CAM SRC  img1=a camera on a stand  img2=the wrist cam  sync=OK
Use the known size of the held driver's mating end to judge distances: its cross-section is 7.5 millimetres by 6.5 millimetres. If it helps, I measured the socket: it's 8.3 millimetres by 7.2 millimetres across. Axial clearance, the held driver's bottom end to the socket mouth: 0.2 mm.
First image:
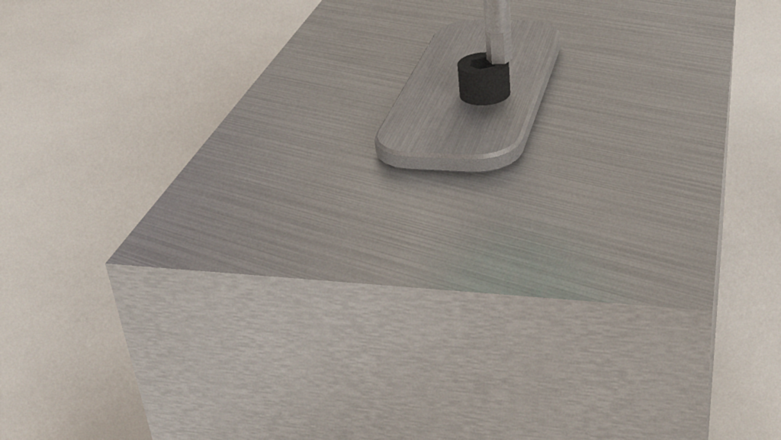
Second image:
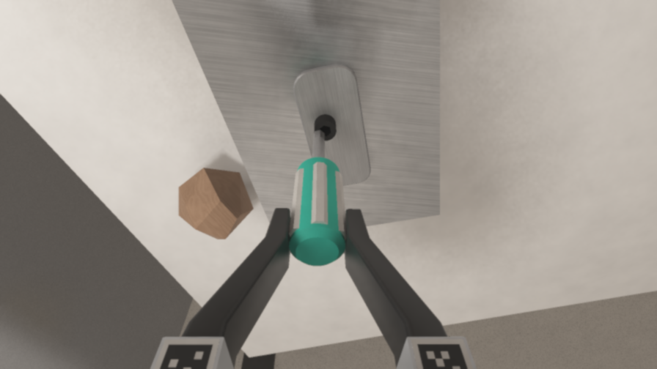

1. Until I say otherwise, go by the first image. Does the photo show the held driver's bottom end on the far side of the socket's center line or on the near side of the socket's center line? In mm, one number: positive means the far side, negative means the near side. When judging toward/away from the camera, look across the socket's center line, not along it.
+0.4
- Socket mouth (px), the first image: x=483, y=62
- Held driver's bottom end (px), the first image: x=499, y=60
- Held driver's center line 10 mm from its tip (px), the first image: x=497, y=28
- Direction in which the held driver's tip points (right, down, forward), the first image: [0.10, 0.85, 0.52]
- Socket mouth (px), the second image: x=325, y=131
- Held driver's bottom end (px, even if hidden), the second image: x=318, y=134
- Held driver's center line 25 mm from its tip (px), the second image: x=318, y=154
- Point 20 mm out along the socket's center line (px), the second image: x=325, y=146
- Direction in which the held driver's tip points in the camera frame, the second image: [-0.02, -0.60, 0.80]
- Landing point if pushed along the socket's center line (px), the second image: x=318, y=134
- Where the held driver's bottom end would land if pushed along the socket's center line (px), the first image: x=499, y=61
